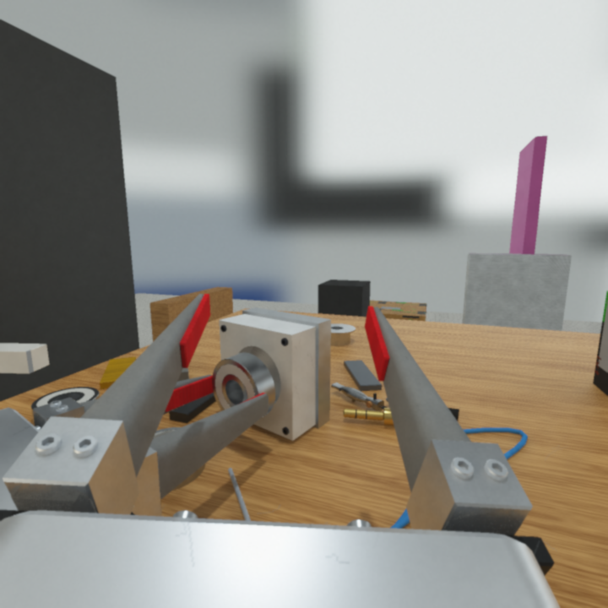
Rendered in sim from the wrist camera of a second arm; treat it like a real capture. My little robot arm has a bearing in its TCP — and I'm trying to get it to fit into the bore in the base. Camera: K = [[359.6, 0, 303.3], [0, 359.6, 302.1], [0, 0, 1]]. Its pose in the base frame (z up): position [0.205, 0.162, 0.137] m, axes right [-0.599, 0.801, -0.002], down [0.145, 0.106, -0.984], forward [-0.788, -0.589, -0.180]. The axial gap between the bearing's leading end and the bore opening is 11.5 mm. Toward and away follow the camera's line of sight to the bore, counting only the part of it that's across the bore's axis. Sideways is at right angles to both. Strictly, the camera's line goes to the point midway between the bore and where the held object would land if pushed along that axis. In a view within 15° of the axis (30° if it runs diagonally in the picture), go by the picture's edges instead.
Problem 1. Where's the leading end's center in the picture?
[250, 384]

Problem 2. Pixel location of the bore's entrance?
[256, 377]

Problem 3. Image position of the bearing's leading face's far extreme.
[232, 392]

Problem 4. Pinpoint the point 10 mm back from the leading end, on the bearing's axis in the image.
[239, 390]

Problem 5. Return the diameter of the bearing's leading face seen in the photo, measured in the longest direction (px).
67 px

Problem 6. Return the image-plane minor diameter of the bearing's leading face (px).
43 px

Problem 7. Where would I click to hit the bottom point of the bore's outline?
[268, 407]

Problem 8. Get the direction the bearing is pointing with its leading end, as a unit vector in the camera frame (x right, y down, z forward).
[0.60, -0.17, 0.78]

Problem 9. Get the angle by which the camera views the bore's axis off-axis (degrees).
49°

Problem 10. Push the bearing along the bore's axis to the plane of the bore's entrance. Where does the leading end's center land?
[262, 379]

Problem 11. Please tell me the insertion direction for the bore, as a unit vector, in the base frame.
[-1.00, 0.00, 0.00]

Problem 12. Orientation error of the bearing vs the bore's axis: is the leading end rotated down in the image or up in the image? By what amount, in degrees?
Up, 1°

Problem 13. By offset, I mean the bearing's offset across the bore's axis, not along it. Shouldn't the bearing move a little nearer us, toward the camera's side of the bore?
No

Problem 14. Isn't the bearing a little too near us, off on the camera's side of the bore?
Yes

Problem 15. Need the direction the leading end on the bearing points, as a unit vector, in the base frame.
[-1.00, 0.00, 0.02]
